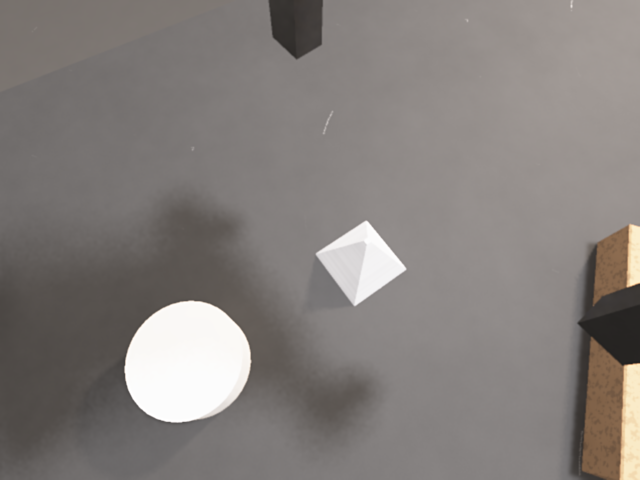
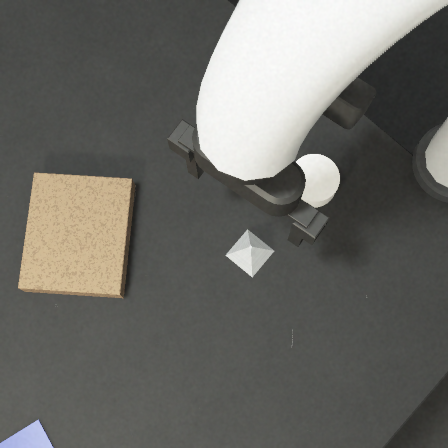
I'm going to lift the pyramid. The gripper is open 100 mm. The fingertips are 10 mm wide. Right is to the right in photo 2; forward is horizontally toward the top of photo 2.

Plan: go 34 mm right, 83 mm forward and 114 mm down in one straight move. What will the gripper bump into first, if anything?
The cylinder
